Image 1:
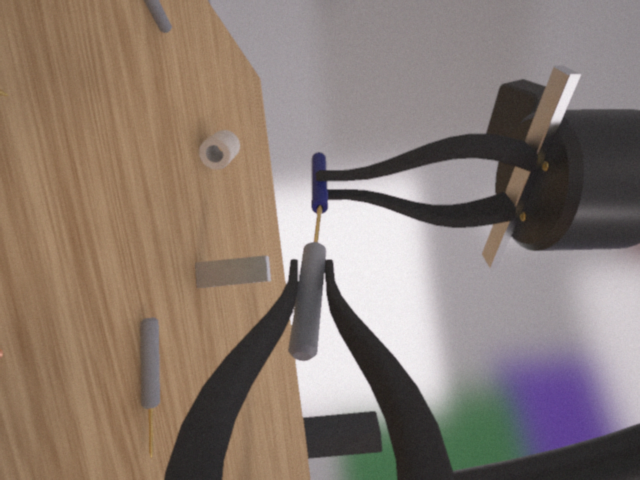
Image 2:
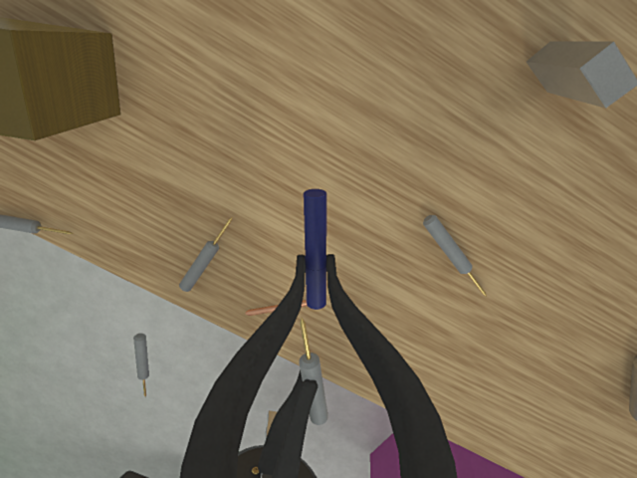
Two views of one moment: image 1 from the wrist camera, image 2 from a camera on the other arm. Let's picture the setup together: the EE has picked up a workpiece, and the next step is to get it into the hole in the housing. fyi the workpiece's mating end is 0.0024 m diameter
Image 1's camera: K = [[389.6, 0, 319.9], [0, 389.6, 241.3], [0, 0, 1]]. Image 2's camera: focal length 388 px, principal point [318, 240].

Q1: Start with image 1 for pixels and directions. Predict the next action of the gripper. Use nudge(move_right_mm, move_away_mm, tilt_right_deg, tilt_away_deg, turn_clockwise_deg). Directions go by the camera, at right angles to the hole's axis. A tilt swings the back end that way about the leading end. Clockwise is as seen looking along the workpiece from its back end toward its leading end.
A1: nudge(-0.2, 7.0, 5, -5, 0)

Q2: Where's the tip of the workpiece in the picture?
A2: [320, 205]

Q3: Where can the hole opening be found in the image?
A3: [319, 207]

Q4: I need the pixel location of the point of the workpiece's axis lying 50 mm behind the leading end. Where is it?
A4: [310, 283]

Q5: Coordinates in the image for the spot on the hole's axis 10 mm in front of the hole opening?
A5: [320, 219]

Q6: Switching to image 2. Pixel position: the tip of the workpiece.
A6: [301, 317]

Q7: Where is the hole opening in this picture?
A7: [316, 303]

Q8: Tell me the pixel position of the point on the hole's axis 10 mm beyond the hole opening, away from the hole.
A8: [316, 320]

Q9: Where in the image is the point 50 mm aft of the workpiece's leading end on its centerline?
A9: [313, 383]

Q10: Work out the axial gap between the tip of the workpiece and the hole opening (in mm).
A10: 8.0 mm

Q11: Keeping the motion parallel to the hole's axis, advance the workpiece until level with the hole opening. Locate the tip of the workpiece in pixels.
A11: [301, 303]

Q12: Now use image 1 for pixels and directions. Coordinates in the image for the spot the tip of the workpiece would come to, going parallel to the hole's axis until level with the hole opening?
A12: [320, 196]
